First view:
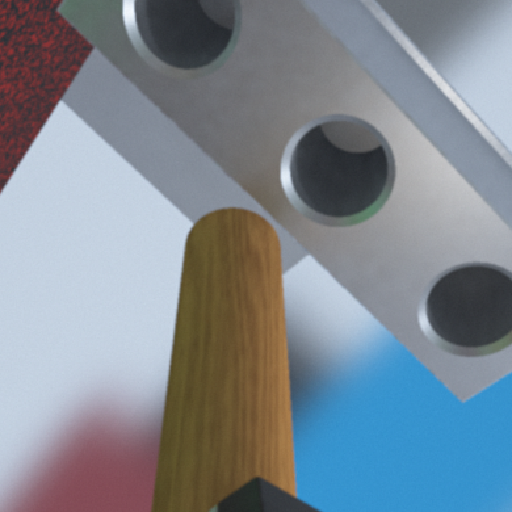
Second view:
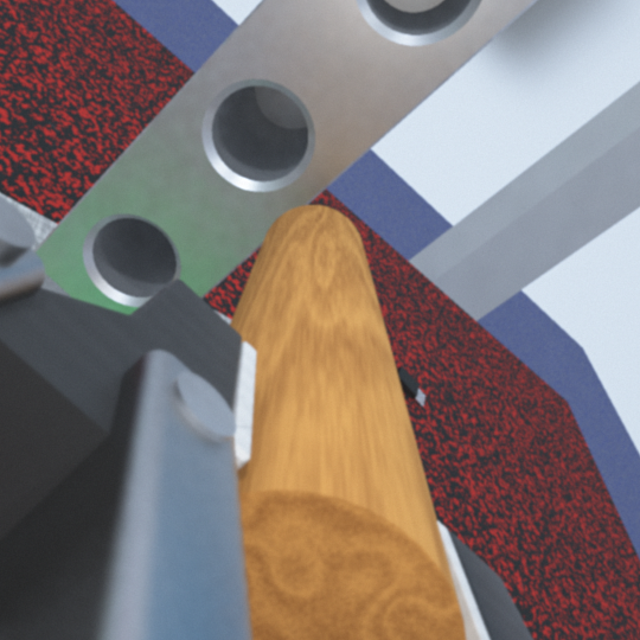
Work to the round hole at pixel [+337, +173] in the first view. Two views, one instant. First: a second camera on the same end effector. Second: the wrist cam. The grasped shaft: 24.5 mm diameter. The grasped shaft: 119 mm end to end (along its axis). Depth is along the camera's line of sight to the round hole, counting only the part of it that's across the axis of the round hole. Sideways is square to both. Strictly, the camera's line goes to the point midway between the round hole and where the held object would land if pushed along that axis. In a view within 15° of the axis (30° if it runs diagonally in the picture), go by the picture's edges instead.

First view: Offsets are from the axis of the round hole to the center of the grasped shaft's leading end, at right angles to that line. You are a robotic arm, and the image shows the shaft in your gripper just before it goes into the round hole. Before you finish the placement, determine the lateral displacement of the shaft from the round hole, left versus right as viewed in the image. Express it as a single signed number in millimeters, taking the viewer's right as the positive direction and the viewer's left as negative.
-16 mm
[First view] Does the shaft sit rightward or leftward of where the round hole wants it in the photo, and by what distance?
Leftward, 16 mm
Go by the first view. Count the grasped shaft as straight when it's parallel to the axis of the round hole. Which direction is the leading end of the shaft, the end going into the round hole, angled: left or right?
left
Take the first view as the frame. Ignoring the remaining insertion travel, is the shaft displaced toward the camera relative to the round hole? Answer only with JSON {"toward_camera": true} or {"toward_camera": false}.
{"toward_camera": false}
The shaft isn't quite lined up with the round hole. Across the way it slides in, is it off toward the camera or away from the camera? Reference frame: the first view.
away
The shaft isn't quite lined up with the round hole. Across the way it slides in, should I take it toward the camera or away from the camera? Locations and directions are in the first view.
toward
